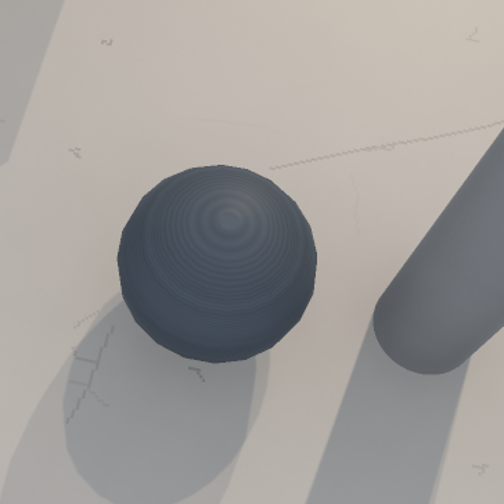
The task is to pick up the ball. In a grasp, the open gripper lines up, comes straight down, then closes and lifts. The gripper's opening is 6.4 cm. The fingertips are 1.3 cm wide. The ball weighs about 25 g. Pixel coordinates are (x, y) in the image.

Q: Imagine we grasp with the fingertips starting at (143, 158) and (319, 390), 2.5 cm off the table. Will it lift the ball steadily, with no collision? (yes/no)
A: yes
